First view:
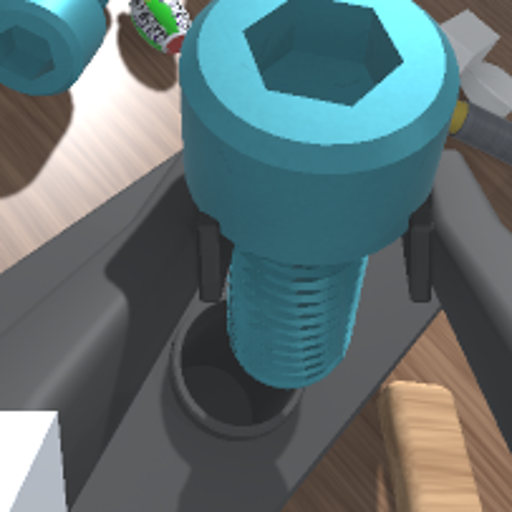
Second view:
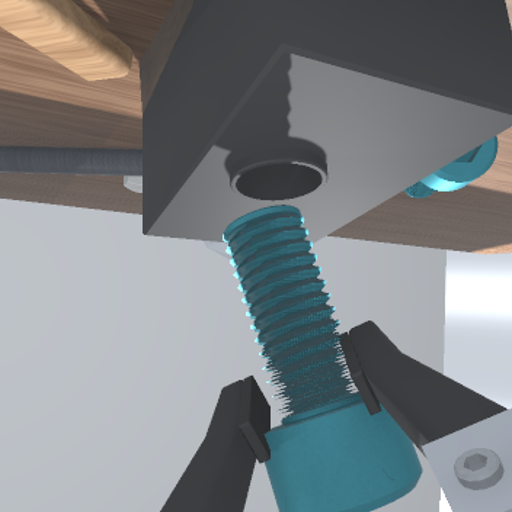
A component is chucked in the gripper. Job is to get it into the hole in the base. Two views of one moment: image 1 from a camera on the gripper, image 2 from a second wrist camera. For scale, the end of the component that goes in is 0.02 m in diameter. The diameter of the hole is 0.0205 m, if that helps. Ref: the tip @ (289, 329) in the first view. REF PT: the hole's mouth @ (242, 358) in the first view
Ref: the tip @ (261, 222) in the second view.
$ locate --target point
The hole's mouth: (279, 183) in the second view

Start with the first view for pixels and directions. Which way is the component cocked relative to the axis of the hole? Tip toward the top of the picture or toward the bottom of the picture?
down
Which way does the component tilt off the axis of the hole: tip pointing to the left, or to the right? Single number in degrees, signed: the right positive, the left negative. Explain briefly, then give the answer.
Tip at (289, 329)
50 mm back along its center line: (312, 131)
If it were straight, that would be at (408, 165)
The difference has a component of 93.0 px to the left
At about 7.94 px/mm, that's 93.0 / 7.94 = 11.7 mm
Its rear end leans asin(11.7 / 50) = 14° that way, so its tip points to the right
So: 14
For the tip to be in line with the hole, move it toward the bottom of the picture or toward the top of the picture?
down
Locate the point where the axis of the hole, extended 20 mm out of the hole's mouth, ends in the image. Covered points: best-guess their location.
(276, 308)
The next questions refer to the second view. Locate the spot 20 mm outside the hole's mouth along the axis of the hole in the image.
(284, 264)
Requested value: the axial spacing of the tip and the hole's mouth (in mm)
8.2 mm
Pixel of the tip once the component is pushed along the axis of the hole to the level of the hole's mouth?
(259, 190)
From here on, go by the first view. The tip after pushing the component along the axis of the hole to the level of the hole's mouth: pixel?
(275, 348)
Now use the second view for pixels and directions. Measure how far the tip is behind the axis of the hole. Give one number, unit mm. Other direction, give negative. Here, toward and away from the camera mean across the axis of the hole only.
3.4
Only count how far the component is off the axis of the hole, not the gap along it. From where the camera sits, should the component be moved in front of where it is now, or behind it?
in front
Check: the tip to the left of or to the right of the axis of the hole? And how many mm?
left, 4.8 mm
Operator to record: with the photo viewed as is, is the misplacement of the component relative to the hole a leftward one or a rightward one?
Leftward
